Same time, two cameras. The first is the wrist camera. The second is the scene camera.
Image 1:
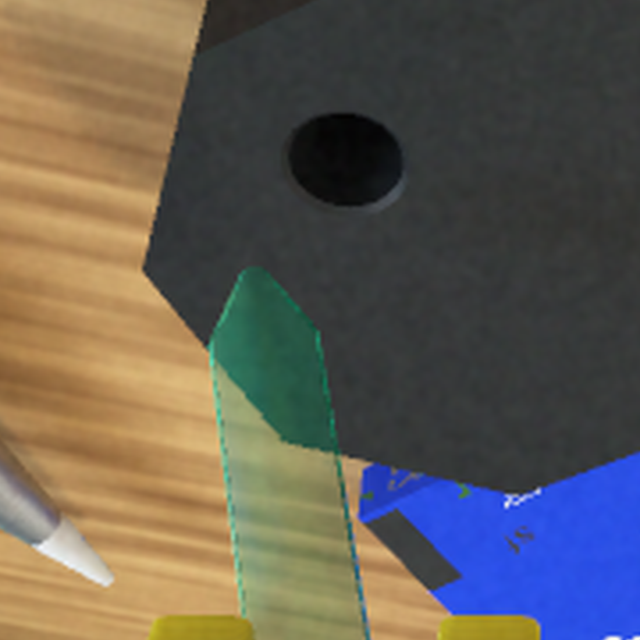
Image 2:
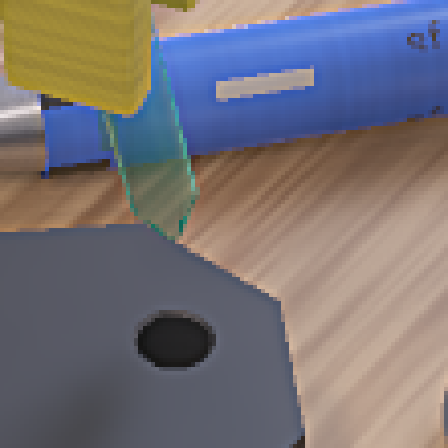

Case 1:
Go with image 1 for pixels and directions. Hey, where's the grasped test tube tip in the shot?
(254, 275)

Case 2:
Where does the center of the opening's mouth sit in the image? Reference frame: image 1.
(345, 165)

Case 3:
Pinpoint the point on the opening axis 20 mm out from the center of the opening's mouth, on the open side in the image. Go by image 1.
(324, 320)

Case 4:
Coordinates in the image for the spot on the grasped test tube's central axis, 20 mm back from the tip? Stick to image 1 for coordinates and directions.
(282, 467)

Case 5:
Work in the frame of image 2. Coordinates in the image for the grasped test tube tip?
(173, 234)

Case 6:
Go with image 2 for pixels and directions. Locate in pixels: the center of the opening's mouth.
(173, 338)

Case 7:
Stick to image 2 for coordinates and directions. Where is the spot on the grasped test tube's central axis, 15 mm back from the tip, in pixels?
(152, 158)

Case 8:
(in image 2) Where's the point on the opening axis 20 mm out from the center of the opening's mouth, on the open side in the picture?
(175, 223)

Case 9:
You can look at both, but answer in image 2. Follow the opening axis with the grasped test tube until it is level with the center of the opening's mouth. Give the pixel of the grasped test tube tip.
(172, 299)

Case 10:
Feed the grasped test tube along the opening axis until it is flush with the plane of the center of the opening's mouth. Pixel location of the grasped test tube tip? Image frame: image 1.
(269, 190)

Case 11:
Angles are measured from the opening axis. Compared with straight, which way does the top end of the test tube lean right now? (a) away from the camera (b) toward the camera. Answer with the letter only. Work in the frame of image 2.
b

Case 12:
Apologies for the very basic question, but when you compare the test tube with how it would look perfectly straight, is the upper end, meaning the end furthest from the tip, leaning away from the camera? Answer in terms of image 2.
No

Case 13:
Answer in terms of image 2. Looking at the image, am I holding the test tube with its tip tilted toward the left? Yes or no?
No

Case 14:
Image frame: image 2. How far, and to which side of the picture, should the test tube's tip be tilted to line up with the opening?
10° to the left

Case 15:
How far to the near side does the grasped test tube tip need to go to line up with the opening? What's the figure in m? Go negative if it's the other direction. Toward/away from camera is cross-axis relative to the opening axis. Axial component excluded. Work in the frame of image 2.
0.007

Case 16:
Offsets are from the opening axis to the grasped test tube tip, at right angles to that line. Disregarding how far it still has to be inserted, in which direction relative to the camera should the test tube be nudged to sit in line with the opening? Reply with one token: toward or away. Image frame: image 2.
toward

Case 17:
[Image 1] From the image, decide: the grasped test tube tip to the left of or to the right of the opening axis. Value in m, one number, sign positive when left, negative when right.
0.006

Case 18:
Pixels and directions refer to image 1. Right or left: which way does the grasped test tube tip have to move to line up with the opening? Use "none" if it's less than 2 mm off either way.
Right
